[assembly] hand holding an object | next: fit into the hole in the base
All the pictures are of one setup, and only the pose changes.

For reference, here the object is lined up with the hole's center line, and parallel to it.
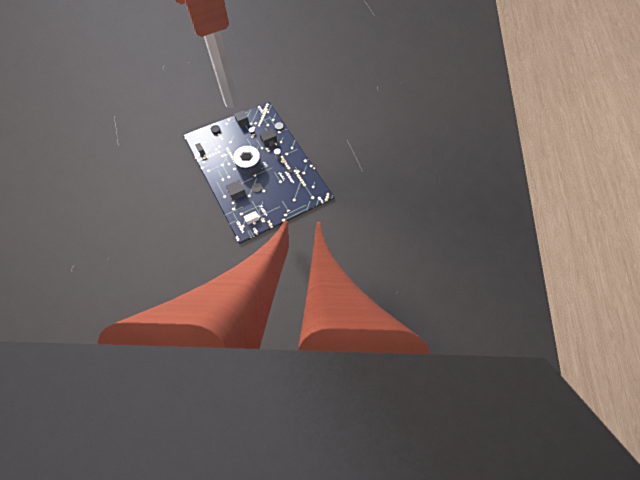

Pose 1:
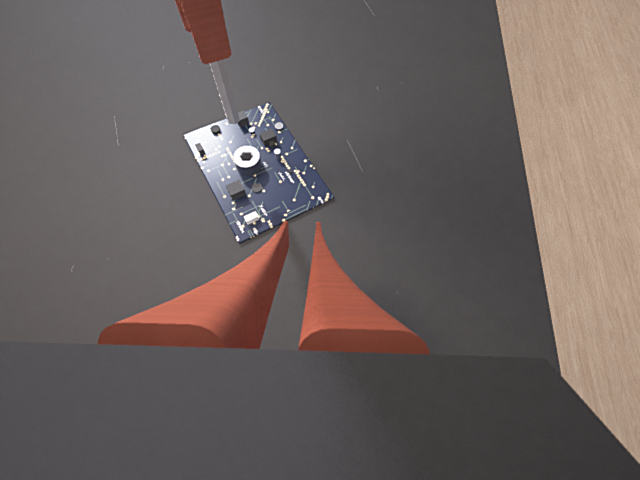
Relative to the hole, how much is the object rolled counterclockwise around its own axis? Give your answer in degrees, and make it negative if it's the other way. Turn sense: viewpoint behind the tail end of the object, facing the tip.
-7
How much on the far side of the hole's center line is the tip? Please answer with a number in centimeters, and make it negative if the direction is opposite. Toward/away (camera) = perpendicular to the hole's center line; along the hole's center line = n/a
0.5
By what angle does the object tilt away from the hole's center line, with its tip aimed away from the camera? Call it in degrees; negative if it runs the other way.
0
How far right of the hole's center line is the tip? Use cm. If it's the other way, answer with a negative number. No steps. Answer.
-0.2
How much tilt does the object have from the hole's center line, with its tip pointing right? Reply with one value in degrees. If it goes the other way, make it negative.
0
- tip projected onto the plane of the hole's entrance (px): (242, 151)
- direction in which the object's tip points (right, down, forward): [-0.02, 0.42, 0.91]

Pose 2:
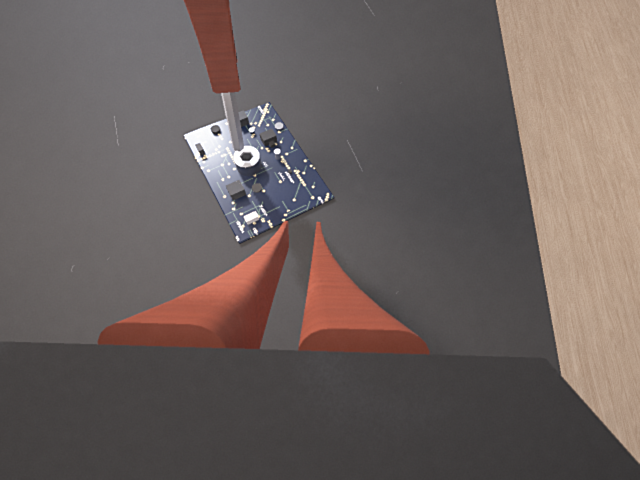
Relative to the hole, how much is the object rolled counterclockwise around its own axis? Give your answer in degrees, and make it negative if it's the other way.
-3
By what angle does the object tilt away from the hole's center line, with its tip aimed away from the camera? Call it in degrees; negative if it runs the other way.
-8
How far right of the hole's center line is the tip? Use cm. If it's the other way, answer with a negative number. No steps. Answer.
-0.4
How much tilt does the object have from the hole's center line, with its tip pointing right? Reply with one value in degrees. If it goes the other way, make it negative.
-5
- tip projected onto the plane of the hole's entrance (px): (240, 156)
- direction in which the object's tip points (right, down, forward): [-0.06, 0.55, 0.83]

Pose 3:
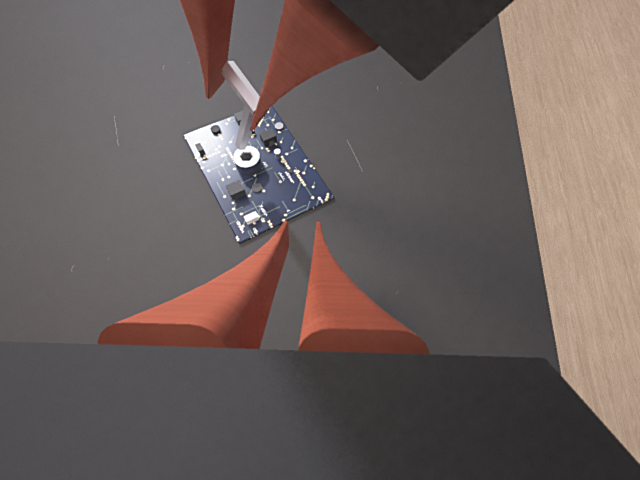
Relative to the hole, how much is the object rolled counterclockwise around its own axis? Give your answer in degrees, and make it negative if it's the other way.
13
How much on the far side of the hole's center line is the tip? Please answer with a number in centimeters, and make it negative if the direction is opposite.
-0.3
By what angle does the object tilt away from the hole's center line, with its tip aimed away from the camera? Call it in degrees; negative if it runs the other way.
24
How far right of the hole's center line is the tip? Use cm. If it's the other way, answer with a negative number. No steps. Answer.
-0.1
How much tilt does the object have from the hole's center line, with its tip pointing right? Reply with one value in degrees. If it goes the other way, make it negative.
-11
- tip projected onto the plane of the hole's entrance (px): (245, 160)
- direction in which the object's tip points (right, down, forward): [-0.33, 0.09, 0.94]

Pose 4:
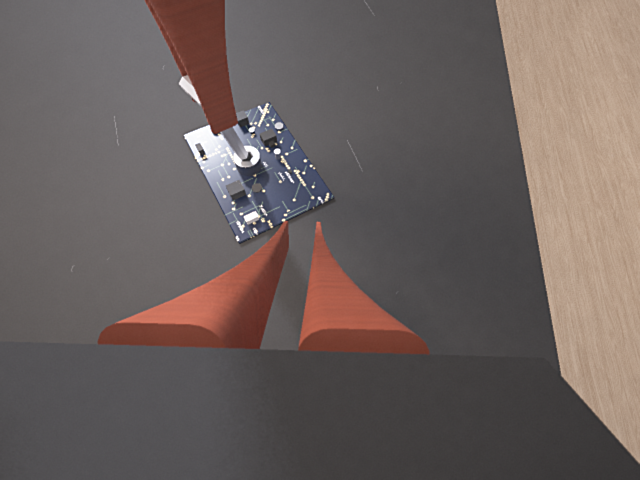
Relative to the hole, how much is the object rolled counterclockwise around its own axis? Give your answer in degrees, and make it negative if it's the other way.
15
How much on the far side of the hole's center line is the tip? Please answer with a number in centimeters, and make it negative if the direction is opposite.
-0.1
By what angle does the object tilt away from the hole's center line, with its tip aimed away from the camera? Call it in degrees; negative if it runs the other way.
12
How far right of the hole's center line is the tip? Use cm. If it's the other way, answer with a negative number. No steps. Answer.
-0.2
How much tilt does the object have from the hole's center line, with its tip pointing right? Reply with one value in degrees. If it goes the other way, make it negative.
8
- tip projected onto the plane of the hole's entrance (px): (243, 157)
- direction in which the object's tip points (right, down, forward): [0.05, 0.18, 0.98]

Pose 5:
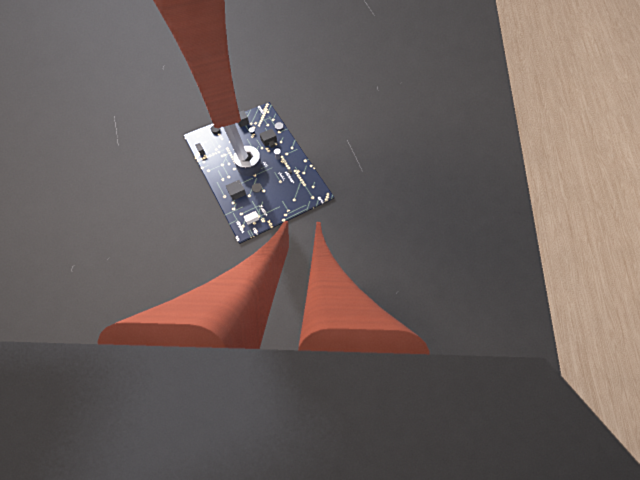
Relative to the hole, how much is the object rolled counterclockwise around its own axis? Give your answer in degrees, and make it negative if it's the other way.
-3
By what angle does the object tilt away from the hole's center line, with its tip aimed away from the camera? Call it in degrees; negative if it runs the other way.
8
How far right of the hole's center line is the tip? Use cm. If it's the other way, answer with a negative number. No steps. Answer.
-0.3
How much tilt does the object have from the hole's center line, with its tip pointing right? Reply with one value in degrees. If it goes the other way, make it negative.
4
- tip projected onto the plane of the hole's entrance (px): (242, 156)
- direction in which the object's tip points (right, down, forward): [0.00, 0.26, 0.96]

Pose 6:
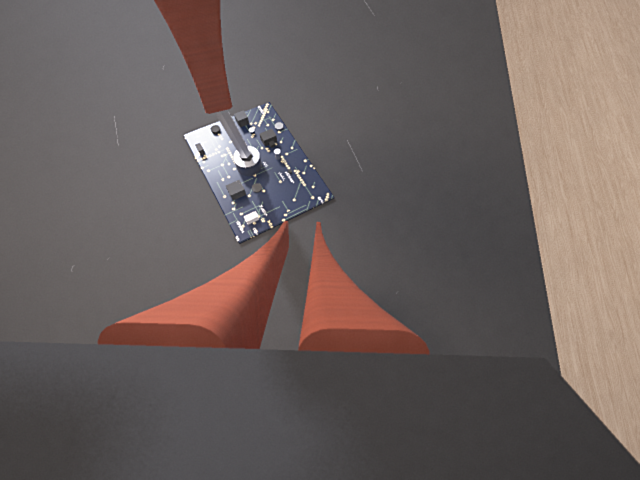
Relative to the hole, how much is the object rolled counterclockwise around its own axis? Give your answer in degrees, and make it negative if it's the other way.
-8
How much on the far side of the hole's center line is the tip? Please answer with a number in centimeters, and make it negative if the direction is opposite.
0.0
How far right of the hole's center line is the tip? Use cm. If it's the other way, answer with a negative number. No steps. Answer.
0.0
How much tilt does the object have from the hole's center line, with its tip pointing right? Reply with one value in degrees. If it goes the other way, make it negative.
10
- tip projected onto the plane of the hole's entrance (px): (246, 156)
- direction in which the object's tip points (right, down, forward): [0.15, 0.39, 0.91]

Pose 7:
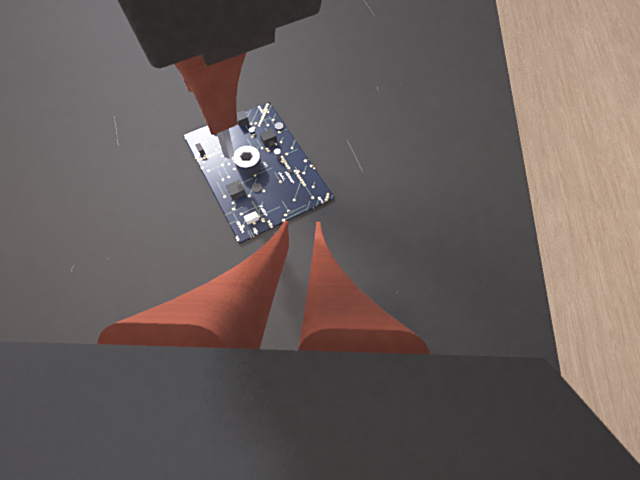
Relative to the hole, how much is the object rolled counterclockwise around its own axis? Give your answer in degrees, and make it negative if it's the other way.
-15
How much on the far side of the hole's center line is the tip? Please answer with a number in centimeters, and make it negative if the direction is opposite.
-0.2
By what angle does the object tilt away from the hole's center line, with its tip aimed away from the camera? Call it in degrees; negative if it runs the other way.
18
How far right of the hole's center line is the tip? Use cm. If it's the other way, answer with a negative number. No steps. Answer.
-1.1
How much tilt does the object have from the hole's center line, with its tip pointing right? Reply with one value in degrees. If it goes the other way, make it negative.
-2
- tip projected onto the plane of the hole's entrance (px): (232, 162)
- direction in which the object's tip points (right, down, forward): [-0.16, 0.14, 0.98]
